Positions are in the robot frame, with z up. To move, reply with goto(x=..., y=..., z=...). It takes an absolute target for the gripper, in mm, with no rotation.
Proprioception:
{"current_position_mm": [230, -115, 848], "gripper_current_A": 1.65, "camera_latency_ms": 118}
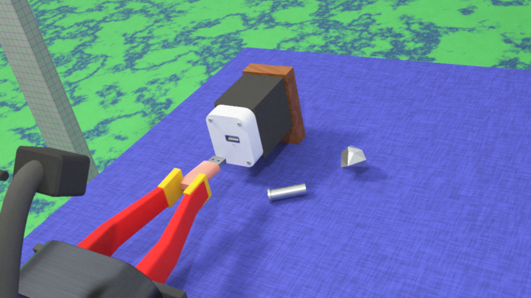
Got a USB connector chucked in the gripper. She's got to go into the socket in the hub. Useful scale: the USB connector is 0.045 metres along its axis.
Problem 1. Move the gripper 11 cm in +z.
goto(x=230, y=-115, z=958)
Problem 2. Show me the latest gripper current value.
1.65 A
